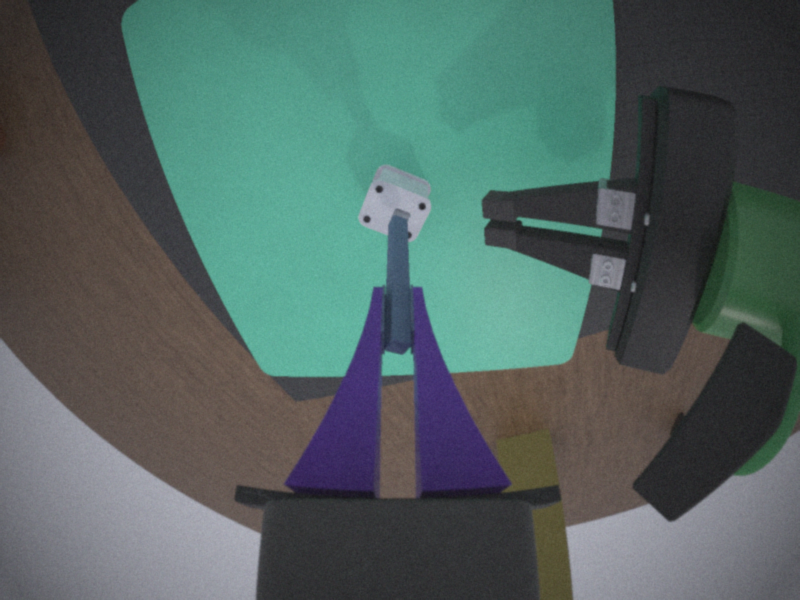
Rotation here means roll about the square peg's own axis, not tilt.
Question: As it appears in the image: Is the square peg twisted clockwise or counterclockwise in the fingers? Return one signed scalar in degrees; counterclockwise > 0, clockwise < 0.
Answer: -24.2
